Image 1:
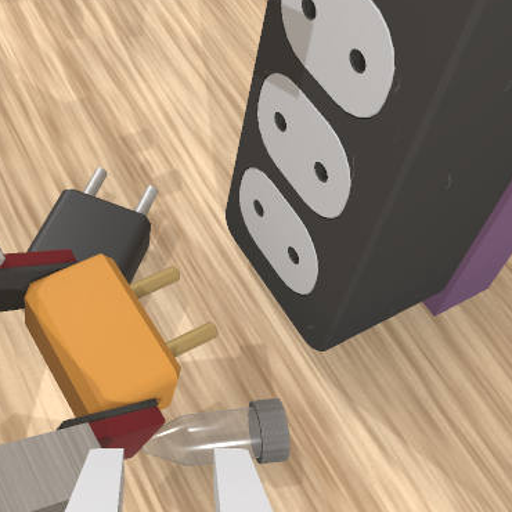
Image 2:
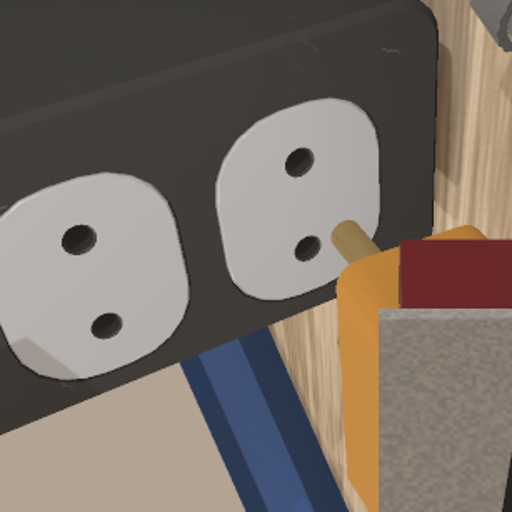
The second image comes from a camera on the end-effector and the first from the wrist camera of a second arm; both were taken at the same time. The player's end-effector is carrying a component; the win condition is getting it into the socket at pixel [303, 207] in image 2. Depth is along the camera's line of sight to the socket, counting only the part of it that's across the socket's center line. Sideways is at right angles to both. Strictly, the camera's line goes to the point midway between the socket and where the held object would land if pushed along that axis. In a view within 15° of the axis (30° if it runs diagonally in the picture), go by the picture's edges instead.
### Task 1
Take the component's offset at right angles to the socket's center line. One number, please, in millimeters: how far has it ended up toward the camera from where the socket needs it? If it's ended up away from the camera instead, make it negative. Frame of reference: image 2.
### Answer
+18 mm

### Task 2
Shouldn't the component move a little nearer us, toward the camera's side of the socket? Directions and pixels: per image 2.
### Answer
No

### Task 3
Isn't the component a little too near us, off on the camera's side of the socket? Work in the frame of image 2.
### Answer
Yes

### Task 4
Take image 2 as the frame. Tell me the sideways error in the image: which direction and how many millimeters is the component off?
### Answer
Left, 3 mm

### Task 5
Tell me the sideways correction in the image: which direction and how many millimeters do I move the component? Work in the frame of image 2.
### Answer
Right, 3 mm

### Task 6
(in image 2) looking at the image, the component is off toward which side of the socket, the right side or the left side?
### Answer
the left side

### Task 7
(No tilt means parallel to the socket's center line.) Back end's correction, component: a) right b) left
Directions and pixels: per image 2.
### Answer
a

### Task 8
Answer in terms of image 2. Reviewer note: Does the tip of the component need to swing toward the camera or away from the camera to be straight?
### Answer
The tip needs to swing 3° toward the camera.

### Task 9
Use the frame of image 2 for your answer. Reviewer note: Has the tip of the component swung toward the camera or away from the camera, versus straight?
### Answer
The tip has swung 3° away from the camera.
